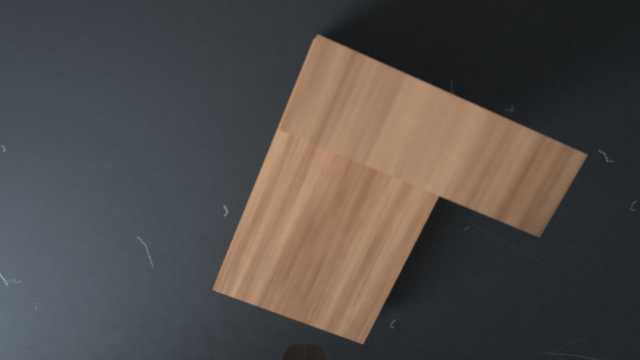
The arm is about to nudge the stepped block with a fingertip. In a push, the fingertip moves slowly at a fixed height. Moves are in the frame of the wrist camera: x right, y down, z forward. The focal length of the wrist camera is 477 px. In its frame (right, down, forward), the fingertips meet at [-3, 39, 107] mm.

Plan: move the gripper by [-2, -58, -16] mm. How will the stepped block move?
It slides, and turns clockwise by about 15° (seen from above).

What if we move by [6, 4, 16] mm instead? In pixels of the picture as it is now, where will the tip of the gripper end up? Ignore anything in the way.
[329, 345]

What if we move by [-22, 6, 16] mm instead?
[222, 352]

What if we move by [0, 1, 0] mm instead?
[304, 358]

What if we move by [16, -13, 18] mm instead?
[366, 278]
